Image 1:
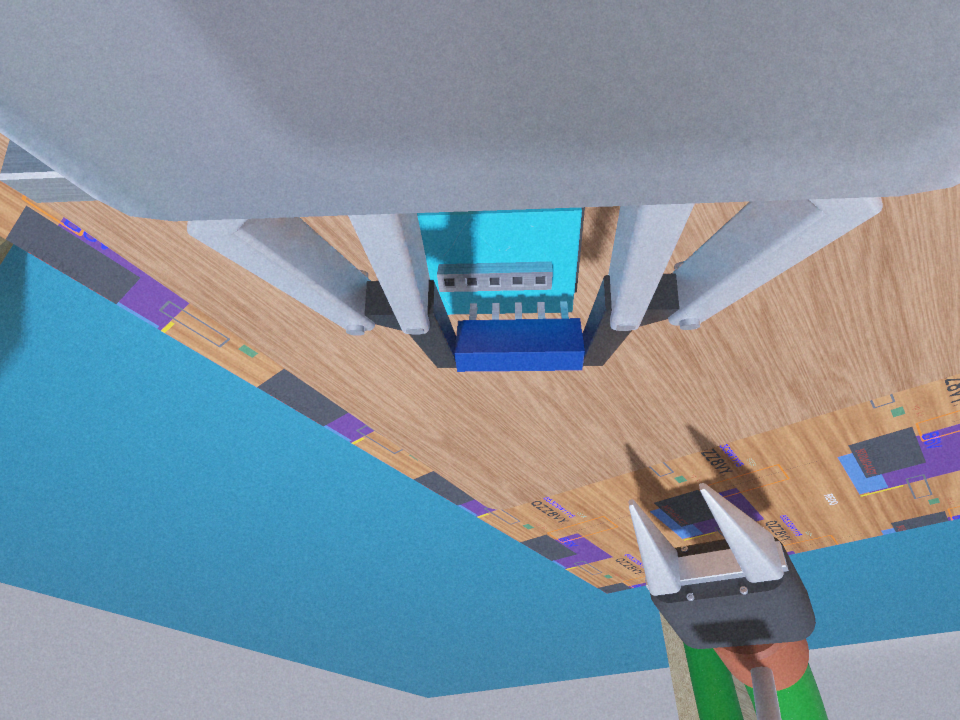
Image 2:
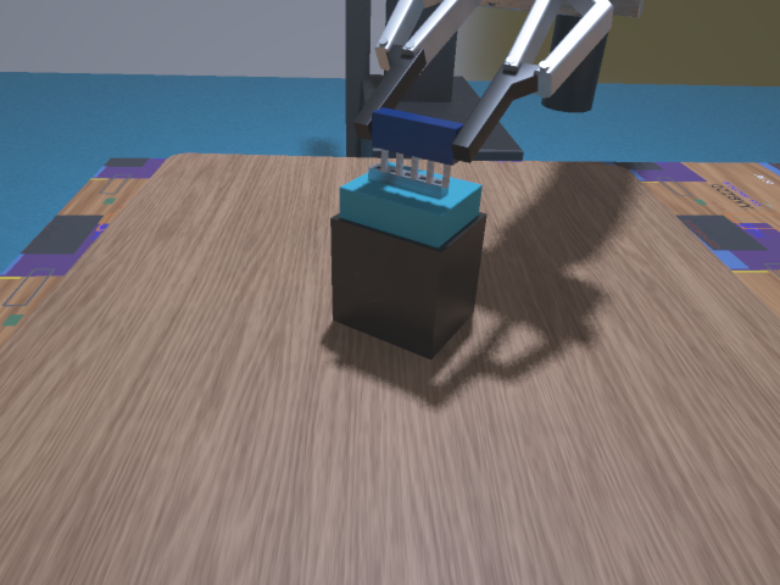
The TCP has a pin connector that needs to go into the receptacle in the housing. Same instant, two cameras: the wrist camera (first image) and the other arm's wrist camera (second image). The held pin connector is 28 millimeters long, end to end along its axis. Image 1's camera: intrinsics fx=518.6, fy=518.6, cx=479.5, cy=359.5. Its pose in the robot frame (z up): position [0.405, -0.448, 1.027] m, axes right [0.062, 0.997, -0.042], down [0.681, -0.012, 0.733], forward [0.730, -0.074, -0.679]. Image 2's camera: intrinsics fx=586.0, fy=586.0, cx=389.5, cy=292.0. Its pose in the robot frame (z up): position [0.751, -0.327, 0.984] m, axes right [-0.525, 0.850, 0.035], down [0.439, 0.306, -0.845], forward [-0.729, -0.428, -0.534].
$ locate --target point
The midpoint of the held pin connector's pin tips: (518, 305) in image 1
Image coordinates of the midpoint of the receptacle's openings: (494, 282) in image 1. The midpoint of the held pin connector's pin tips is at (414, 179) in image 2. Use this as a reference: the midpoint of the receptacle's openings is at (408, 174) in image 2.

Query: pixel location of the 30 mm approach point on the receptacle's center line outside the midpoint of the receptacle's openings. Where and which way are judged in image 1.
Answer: (492, 343)
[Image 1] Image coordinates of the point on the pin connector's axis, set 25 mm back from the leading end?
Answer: (518, 355)
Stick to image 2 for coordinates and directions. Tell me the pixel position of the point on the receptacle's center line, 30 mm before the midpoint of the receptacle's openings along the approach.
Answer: (411, 110)
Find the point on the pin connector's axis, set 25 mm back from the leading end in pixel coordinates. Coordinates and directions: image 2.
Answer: (417, 124)
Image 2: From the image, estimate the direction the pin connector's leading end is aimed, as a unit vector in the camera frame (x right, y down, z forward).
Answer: [-0.04, 0.84, 0.53]
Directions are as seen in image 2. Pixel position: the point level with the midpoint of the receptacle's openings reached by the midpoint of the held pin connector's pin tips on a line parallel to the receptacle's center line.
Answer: (413, 183)
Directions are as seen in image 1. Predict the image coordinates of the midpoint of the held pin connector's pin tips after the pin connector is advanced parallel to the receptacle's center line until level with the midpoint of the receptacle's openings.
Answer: (518, 301)
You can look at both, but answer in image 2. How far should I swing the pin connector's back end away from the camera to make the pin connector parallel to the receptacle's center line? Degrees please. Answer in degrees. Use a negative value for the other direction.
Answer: 0
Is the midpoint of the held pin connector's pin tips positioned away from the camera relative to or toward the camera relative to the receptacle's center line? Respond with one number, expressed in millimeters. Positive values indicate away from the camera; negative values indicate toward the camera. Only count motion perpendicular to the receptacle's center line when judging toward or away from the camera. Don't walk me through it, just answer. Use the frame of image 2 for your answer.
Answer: -11.7
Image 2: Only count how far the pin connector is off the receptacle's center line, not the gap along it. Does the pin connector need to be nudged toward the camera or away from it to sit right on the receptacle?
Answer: Away from it
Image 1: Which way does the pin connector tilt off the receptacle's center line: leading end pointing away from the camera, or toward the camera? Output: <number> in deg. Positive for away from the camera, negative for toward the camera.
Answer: 0
